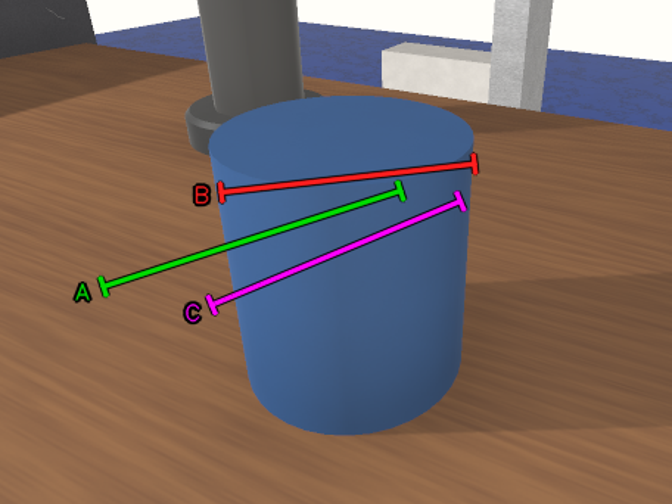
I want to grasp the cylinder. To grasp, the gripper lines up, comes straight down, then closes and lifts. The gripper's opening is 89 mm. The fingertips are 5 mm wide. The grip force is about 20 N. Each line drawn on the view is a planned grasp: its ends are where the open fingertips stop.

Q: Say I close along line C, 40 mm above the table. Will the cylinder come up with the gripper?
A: Yes.
